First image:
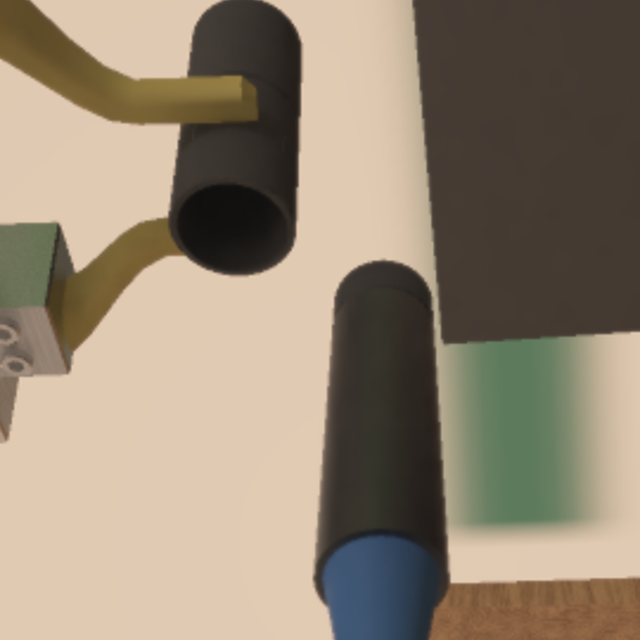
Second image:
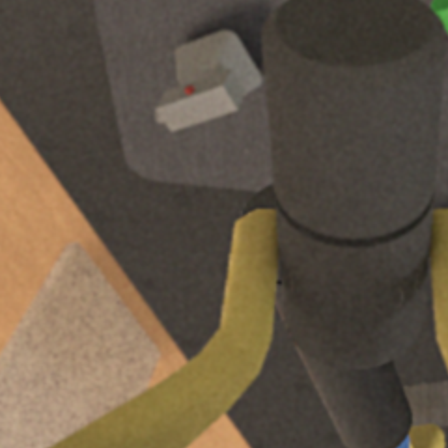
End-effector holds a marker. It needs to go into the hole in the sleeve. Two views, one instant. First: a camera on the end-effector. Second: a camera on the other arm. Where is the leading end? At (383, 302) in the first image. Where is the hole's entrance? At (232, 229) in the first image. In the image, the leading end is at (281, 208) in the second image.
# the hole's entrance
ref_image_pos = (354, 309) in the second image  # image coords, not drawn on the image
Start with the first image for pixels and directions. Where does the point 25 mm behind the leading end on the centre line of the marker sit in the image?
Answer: (382, 388)

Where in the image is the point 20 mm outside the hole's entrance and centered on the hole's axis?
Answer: (224, 323)

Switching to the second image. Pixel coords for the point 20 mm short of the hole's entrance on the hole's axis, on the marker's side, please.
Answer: (354, 389)

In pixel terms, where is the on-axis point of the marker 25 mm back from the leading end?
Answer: (323, 302)

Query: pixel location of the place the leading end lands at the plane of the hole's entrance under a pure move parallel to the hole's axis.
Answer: (280, 192)

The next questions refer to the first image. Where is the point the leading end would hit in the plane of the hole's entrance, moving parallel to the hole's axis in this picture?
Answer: (382, 286)

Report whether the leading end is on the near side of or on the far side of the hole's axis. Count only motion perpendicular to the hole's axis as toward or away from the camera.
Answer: far side

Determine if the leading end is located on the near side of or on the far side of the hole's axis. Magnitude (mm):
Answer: 11 mm to the far side

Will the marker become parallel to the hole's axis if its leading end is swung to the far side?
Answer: no

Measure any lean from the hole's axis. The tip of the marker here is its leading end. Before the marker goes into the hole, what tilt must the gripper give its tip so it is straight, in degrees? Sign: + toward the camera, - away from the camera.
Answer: +15°

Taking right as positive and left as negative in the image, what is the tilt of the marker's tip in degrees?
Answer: 3°

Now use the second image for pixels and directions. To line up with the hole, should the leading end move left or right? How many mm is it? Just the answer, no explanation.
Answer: 10 mm right

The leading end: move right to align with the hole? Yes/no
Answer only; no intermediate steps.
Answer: yes
